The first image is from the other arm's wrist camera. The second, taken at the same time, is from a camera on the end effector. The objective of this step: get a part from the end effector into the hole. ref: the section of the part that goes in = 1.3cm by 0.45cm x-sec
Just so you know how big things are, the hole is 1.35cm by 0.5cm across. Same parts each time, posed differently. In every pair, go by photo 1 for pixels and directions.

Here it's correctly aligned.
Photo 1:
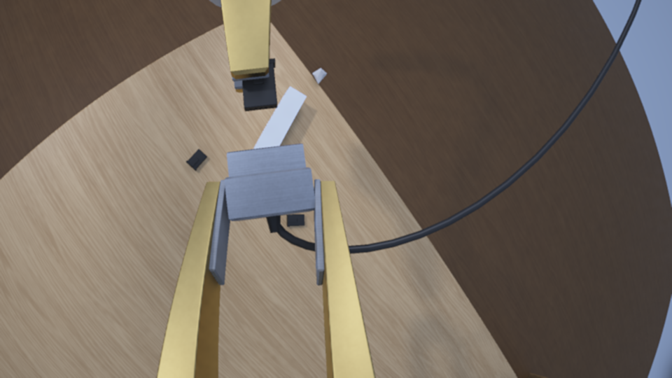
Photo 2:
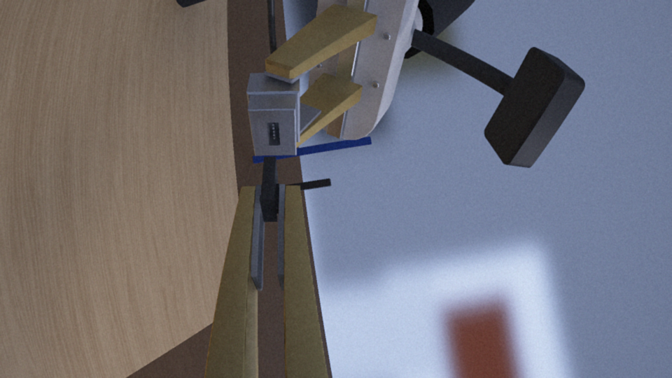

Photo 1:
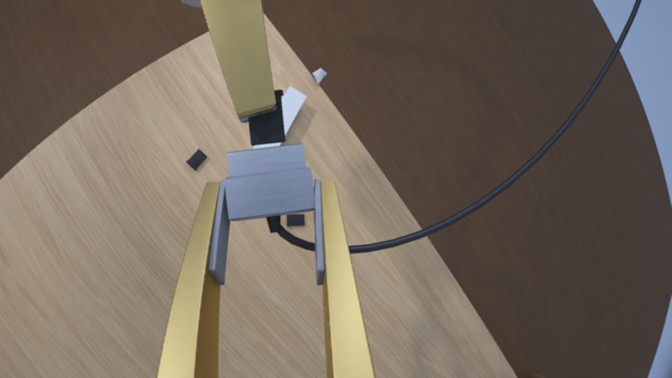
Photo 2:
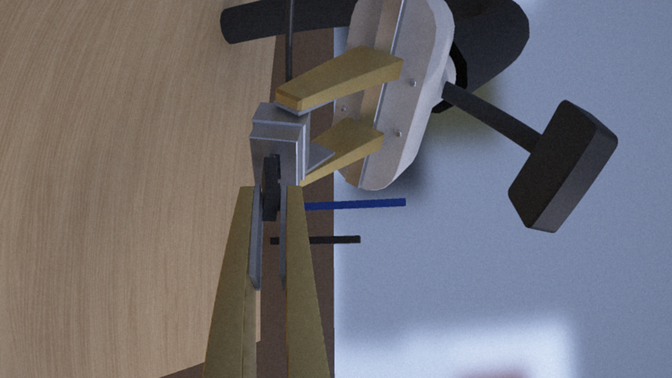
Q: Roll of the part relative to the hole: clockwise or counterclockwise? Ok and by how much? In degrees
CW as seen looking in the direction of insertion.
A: Clockwise, 9°
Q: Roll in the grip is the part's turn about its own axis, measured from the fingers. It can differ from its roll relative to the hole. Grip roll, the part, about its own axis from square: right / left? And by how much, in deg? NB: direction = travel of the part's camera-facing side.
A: Left, 10°
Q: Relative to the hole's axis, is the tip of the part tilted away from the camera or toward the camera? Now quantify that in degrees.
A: Away, 16°
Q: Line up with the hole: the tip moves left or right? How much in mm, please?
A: Left, 1 mm
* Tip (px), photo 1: [268, 143]
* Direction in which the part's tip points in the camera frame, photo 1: [0.08, 0.98, 0.20]
